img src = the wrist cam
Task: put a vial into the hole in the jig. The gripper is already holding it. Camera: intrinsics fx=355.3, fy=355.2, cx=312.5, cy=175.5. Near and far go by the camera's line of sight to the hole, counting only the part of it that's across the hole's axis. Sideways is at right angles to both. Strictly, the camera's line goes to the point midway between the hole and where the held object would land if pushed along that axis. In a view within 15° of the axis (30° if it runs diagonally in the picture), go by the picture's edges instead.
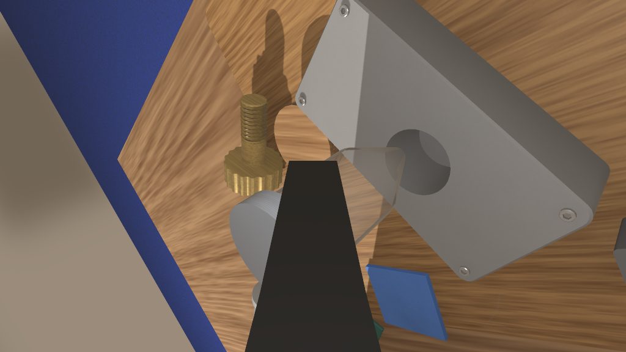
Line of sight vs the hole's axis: 37°
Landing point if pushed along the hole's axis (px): [406, 149]
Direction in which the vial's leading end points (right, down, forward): [0.66, -0.44, 0.61]
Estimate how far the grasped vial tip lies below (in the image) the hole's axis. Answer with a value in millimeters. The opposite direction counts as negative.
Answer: -6.1
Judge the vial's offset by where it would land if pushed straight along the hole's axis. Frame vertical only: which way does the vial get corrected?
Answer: Toward the bottom
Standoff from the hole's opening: 6.5 mm
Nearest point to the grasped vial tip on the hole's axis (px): [406, 169]
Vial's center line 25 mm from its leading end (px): [357, 187]
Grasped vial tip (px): [397, 155]
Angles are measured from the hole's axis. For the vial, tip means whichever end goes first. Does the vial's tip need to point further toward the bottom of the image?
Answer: Yes
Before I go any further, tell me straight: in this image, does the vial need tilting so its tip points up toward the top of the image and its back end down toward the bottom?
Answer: No
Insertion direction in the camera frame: [0.67, -0.40, 0.63]
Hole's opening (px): [415, 163]
